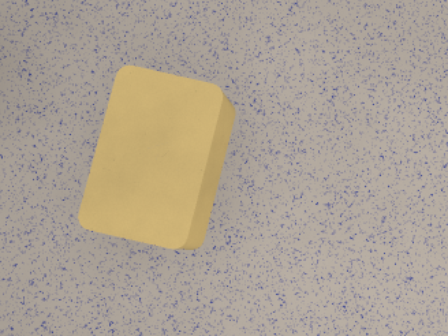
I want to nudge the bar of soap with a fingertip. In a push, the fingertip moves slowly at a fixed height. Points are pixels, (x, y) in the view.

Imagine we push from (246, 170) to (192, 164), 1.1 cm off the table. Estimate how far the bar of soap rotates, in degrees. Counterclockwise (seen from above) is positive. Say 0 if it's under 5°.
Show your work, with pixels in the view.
In the view, it goes mostly left.
The center of mass is at (161, 161).
The push's line passes through the center of mass.
Pushing left, through the center of mass, slides it with almost no turn.
Answer: 0
